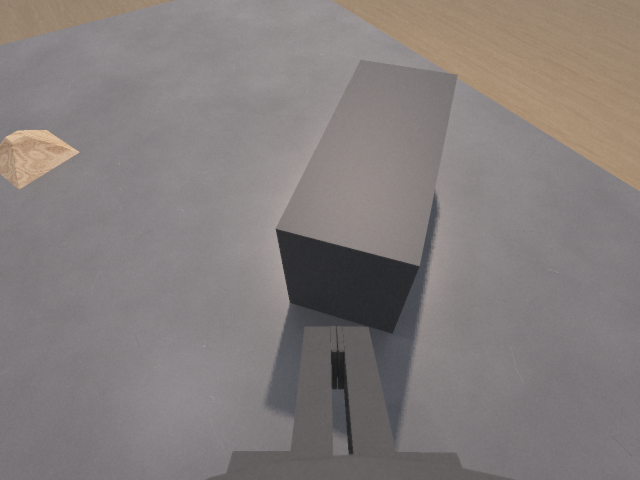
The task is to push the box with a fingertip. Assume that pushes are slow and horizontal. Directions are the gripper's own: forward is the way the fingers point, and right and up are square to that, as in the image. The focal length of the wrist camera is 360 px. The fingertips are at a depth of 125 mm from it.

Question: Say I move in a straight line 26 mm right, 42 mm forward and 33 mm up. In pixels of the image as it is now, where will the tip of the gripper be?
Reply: (394, 221)

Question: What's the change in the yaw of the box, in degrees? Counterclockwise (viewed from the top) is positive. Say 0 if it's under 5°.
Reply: 11

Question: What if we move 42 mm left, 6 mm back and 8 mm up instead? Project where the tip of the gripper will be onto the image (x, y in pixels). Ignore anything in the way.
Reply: (209, 332)
